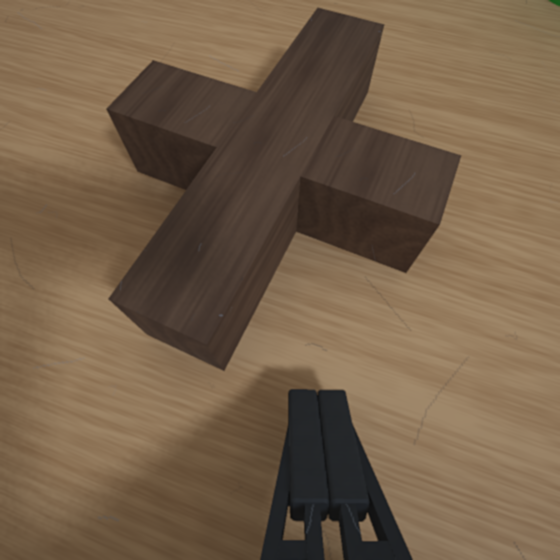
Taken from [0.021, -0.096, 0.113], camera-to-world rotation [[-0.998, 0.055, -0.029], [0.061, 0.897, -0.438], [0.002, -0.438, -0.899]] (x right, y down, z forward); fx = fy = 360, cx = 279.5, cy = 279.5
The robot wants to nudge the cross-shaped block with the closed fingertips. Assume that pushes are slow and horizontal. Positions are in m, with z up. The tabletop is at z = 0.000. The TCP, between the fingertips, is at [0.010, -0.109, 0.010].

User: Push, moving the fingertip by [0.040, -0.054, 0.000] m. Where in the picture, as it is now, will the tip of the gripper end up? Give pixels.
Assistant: [181, 237]

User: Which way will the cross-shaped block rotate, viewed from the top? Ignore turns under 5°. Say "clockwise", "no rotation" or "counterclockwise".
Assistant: clockwise
